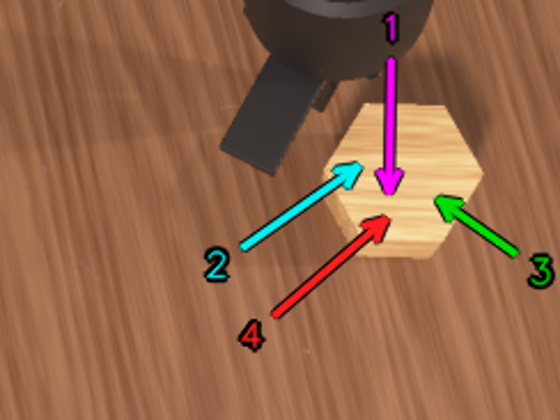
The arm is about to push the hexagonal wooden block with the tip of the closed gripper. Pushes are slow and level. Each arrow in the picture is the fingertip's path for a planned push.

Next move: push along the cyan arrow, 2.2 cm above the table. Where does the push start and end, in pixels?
From (243, 246) to (357, 167)

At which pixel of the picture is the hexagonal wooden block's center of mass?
(398, 184)

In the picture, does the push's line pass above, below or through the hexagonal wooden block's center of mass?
Above it

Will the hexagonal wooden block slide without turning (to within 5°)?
No
